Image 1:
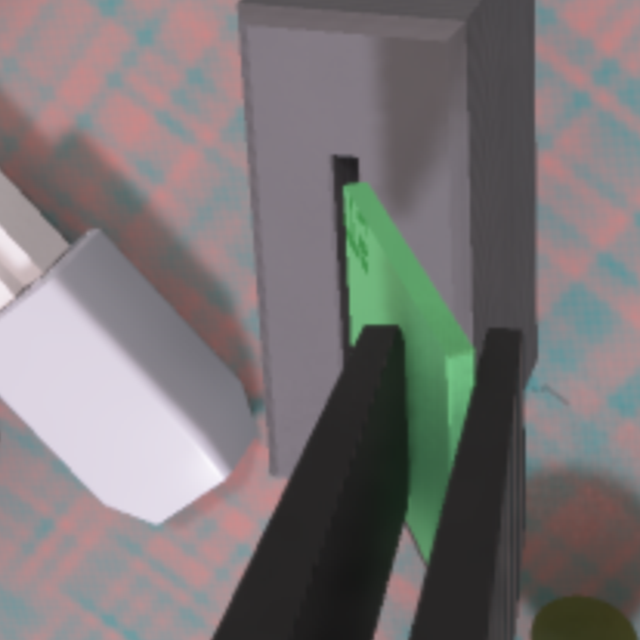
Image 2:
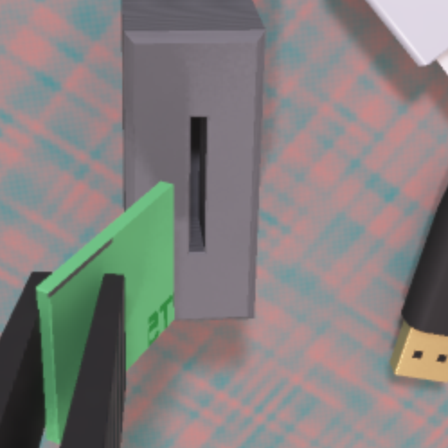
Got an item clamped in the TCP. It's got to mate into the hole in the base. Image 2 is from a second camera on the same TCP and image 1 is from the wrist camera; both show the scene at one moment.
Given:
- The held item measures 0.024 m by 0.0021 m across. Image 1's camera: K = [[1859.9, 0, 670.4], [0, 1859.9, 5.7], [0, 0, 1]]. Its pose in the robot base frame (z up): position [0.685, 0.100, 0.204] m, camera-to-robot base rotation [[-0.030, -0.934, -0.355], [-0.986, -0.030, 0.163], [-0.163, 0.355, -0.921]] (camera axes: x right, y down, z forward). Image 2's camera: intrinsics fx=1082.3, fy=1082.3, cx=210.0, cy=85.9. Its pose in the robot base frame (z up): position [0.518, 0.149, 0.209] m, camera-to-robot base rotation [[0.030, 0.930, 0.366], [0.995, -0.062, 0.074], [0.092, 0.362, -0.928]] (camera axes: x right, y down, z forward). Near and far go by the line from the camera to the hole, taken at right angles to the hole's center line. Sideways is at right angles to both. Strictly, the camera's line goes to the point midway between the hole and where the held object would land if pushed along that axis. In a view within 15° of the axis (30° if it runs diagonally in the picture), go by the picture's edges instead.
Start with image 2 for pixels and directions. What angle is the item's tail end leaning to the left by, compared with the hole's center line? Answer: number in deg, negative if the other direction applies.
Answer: 32
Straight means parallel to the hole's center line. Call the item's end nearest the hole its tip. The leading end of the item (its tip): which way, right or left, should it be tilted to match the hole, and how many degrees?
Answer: Left, 32°
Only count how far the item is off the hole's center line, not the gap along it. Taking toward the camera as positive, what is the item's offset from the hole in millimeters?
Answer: -3.5 mm
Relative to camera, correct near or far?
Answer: Near
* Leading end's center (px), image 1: (360, 304)
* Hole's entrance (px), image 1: (349, 270)
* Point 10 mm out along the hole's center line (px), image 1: (315, 323)
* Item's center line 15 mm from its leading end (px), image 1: (405, 385)
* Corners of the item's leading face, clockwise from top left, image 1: (342, 184), (366, 180), (377, 418), (355, 423)
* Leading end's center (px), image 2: (168, 251)
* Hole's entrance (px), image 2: (198, 187)
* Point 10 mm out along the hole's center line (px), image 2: (203, 216)
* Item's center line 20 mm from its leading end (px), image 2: (97, 320)
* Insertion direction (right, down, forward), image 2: [-0.09, -0.36, 0.93]
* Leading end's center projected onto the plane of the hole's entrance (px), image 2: (163, 211)
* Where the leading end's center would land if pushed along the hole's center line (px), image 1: (403, 236)
